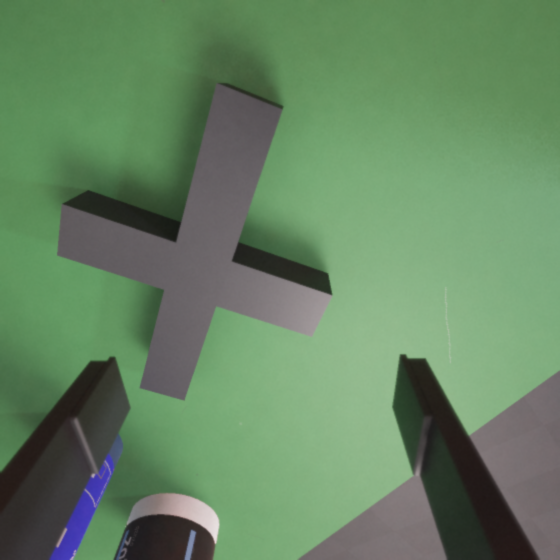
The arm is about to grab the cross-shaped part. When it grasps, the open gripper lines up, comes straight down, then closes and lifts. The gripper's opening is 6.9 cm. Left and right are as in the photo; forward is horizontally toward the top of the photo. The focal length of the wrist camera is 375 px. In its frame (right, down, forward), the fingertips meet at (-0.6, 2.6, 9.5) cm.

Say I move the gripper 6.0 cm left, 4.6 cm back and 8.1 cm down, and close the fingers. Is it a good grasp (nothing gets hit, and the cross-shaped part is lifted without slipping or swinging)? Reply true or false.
true

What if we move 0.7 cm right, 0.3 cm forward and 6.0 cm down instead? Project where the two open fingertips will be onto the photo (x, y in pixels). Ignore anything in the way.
(199, 270) and (375, 267)

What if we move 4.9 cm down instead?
(175, 290) and (362, 287)

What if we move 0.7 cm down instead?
(134, 364) and (388, 362)

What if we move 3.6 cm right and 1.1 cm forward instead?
(264, 350) and (559, 348)

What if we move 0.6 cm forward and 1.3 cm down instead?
(136, 333) and (386, 331)
